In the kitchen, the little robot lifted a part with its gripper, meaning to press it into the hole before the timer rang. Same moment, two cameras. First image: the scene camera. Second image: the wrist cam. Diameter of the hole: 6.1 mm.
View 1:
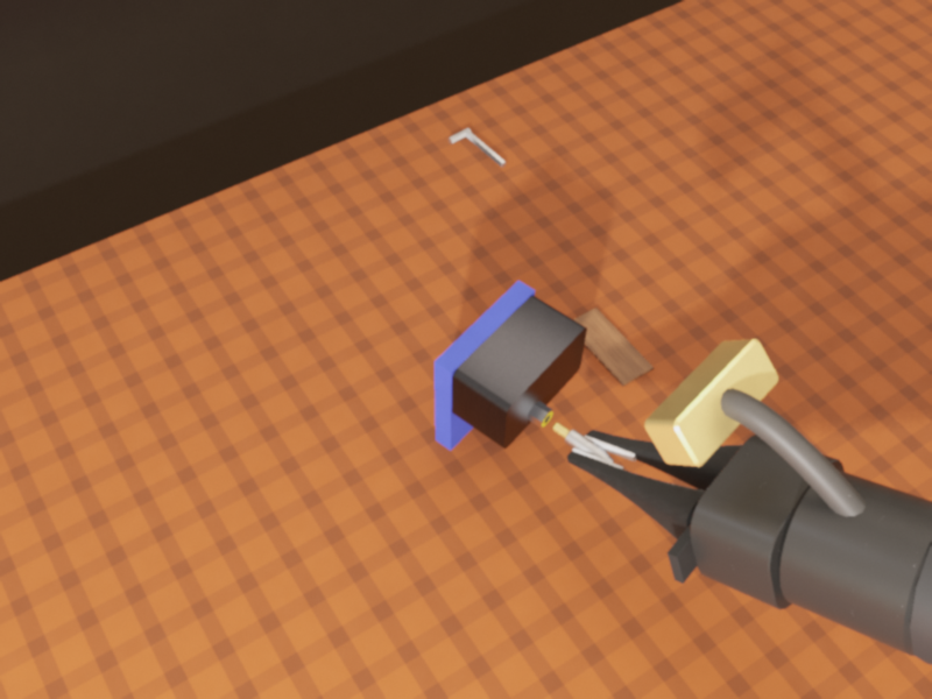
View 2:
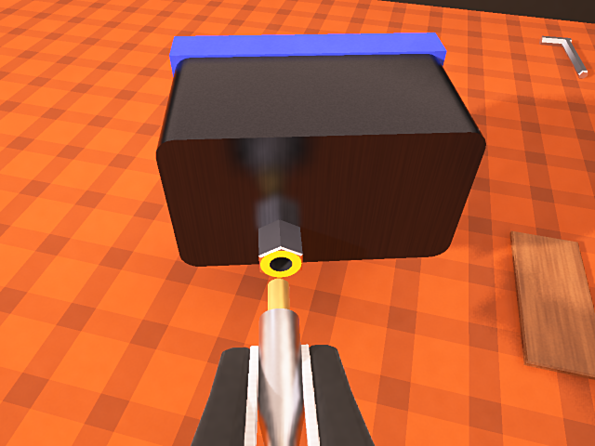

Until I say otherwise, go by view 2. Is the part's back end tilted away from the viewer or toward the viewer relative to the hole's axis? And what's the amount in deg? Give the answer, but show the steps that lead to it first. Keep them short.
If it were straight, the part would be seen about 53° from end-on
It's seen about 53° from end-on
Its back end leans 53 - 53 = 0°
=> 0°
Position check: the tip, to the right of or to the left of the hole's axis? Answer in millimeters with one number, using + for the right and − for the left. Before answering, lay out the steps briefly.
Tip at (278, 282), hole at (280, 264)
Gap along the axis ≈ 6.1 mm
Pushed straight in, it lands at (277, 264)
Its miss has a component of 3.4 px to the left
Scale that way ≈ 3.78 px/mm
Offset = 3.4 / 3.78 = 0.9 mm
=> -0.9
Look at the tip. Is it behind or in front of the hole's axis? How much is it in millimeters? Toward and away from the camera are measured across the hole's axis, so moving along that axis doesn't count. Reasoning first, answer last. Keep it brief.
View 2: tip at (278, 282), hole at (280, 264)
View 1: tip at (554, 425), hole at (547, 419)
Let g be the gap along the axis, d the offset away from view 2's camera, and s the offset to the right in view 2
s ≈ -0.9 mm
In view 2 it looks 4.7 mm out along the axis: 0.77 g + 0.64 d = 4.7
In view 1 it looks 5.8 mm out along the axis: 0.96 g + 0.24 d + 0.13 s = 5.8
Solving: g = 6.2 mm, d = -0.1 mm
=> in front, 0.1 mm
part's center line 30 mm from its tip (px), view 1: (595, 454)
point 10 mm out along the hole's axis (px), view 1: (560, 428)
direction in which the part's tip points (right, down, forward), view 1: [-0.76, -0.53, 0.38]
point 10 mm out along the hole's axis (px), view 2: (282, 295)
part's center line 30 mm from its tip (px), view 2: (280, 396)
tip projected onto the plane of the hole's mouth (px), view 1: (546, 420)
